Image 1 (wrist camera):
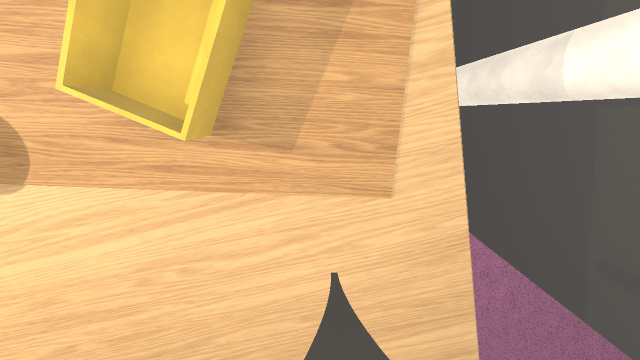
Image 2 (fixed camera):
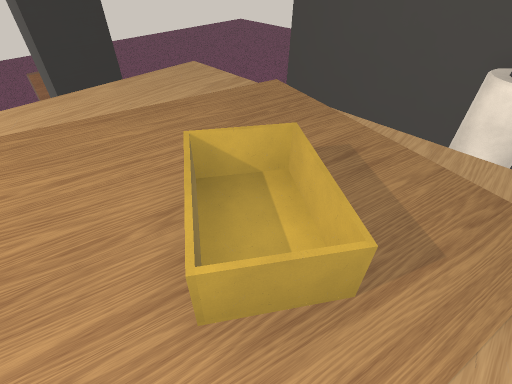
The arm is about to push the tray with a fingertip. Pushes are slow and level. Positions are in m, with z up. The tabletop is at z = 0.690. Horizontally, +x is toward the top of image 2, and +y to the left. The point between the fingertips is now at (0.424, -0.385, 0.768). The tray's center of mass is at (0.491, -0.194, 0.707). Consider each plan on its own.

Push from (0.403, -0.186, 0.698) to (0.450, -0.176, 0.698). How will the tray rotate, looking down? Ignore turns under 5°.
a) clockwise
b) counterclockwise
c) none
a

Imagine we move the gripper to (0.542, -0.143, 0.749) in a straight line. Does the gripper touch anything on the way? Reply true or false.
false

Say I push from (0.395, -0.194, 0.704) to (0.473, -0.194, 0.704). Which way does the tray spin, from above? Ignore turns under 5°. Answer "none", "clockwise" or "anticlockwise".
none

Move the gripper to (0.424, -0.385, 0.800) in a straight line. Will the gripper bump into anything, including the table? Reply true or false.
false
